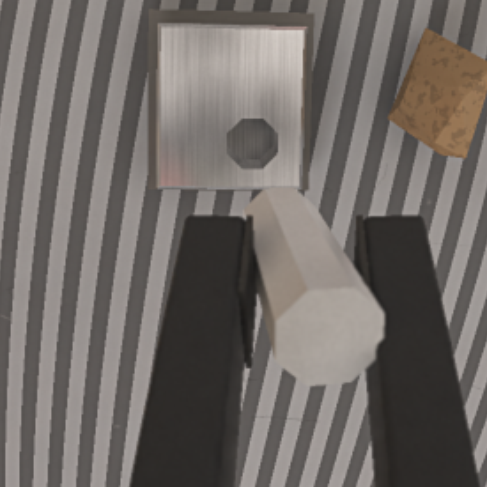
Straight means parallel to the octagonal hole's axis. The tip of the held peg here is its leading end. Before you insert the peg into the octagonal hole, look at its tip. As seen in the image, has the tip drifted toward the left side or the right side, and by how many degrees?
The left side, 2 degrees
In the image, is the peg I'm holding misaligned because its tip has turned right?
No
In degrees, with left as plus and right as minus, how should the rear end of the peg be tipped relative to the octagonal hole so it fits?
+2°
